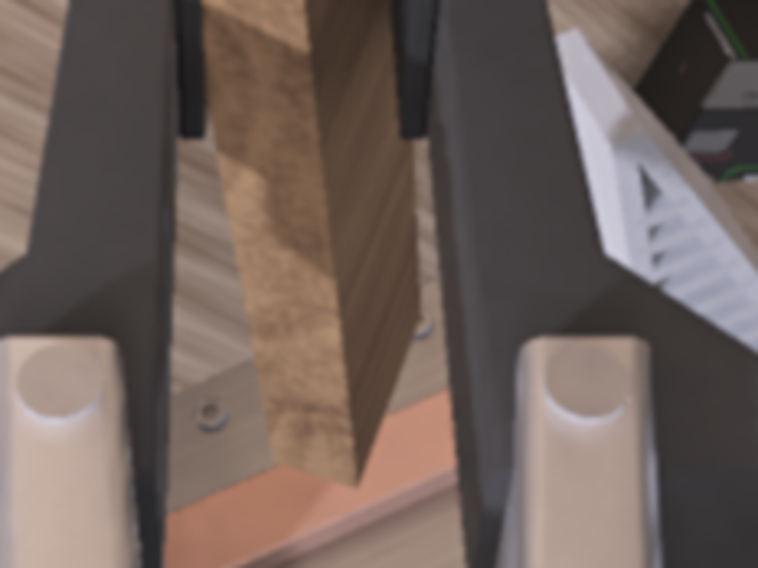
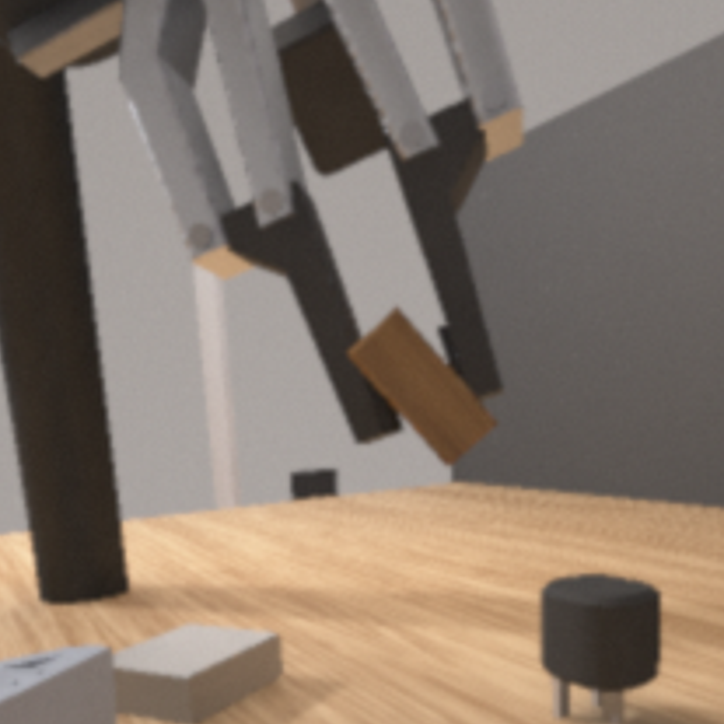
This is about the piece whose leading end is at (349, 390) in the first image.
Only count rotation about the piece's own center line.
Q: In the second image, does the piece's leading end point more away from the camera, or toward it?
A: toward
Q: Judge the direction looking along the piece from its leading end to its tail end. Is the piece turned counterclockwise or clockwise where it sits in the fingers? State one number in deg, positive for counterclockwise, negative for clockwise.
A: +21
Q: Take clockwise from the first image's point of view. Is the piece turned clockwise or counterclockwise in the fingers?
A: clockwise
